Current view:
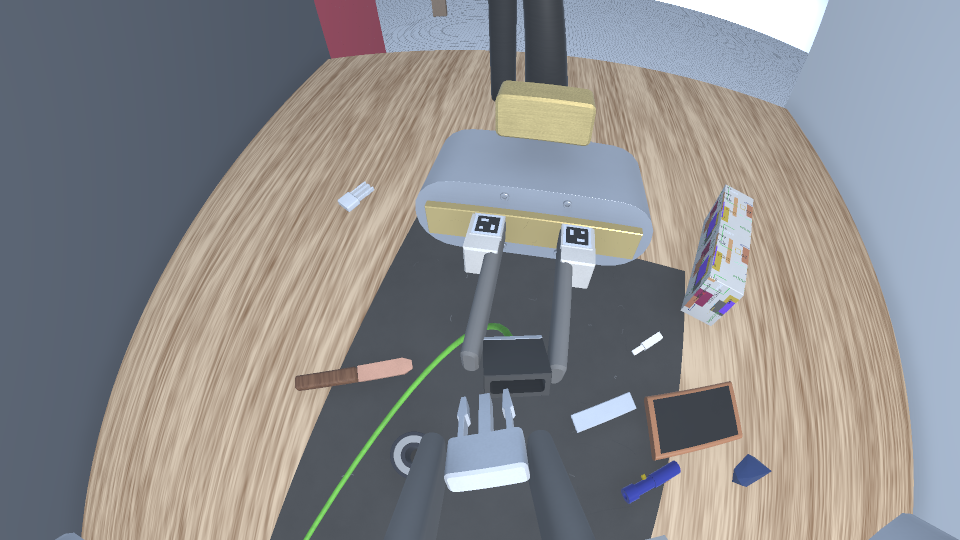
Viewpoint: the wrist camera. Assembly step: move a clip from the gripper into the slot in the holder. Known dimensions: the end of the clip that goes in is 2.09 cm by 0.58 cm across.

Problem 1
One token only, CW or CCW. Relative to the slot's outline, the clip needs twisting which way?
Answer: CW
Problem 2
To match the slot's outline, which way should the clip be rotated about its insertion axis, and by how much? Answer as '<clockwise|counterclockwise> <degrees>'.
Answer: clockwise 12
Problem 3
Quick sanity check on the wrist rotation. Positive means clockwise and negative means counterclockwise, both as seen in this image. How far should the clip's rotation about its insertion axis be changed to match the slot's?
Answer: 12°
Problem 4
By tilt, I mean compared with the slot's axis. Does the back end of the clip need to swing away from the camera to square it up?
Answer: Yes
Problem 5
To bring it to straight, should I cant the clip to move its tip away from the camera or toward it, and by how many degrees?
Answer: Tip toward the camera, 7°
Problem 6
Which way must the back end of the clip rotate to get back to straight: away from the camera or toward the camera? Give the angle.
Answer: Away from the camera, 7°
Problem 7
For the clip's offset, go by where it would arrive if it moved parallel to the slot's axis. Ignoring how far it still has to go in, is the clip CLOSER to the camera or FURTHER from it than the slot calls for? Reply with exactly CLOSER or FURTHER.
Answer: FURTHER
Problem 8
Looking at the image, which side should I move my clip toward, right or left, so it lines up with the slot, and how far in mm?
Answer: Right, 12.9 mm
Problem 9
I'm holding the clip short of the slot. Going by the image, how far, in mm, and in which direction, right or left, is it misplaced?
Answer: 12.9 mm, left
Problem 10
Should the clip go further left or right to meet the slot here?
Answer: right
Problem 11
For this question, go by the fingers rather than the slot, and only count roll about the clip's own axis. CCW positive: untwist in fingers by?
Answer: -12°
